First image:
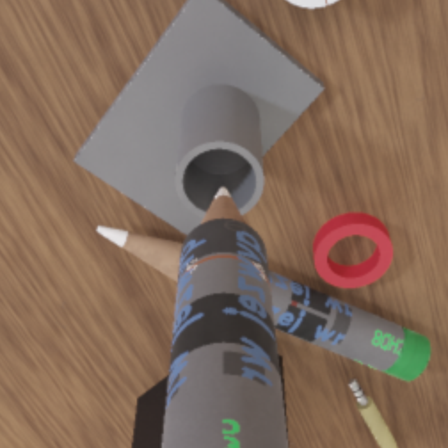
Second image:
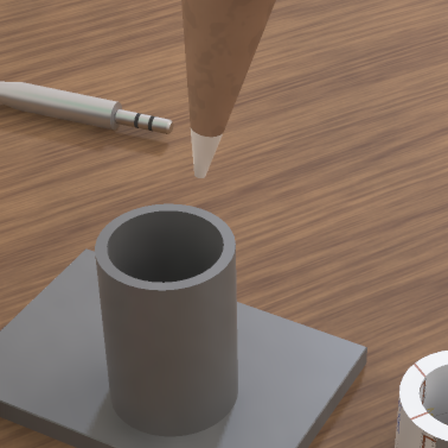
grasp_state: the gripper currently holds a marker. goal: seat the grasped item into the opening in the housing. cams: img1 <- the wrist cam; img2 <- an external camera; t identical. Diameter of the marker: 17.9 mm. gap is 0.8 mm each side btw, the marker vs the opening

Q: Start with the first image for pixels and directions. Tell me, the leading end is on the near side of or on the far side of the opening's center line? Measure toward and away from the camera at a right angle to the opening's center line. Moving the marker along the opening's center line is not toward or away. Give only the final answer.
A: near side
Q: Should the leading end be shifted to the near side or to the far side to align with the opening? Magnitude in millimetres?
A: 6.1 mm to the far side
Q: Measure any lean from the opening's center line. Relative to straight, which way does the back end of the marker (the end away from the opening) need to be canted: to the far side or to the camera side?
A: Far side
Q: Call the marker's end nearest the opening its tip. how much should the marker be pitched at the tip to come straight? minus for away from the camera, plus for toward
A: +9.1°
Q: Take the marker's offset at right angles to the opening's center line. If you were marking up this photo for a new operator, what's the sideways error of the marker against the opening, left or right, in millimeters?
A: Right, 1.0 mm
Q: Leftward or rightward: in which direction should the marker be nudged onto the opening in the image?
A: Leftward
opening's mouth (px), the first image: (219, 182)
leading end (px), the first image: (223, 191)
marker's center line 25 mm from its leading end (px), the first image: (223, 234)
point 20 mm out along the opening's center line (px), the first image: (218, 225)
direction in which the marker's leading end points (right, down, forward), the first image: [0.00, -0.57, 0.82]
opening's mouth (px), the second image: (165, 245)
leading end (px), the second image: (199, 175)
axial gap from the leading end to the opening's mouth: 14.4 mm
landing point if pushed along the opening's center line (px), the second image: (202, 245)
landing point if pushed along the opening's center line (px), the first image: (223, 161)
